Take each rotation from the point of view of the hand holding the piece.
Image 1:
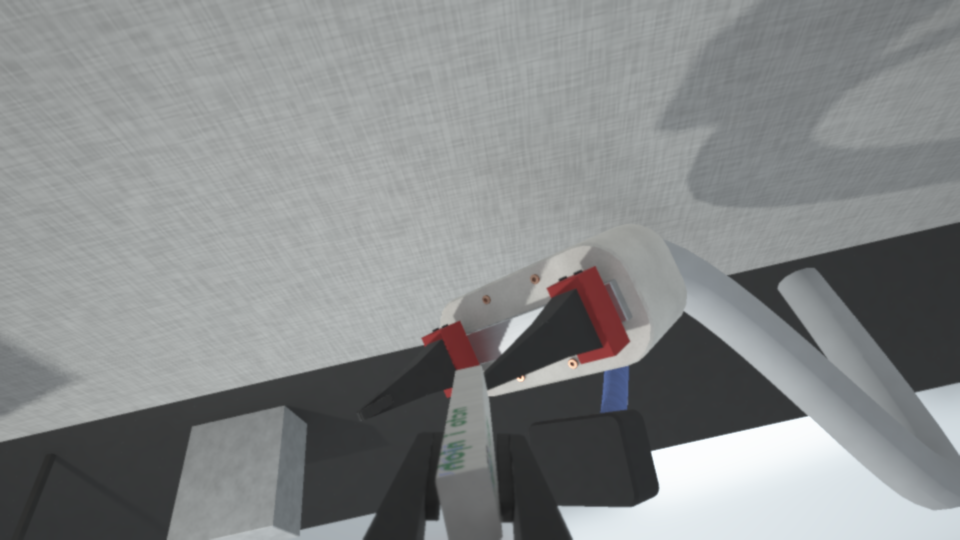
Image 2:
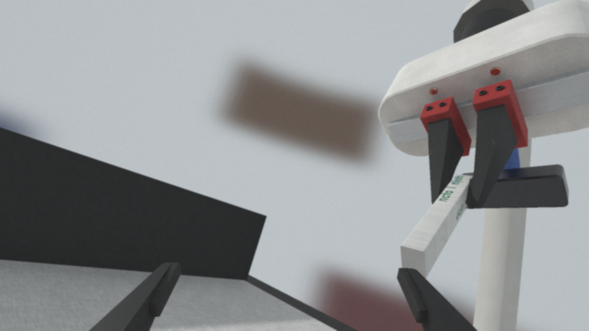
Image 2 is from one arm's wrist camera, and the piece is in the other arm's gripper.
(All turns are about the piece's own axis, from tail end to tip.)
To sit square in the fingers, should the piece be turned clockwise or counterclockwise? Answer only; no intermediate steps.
clockwise
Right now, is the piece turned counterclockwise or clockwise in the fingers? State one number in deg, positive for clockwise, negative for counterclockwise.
-14
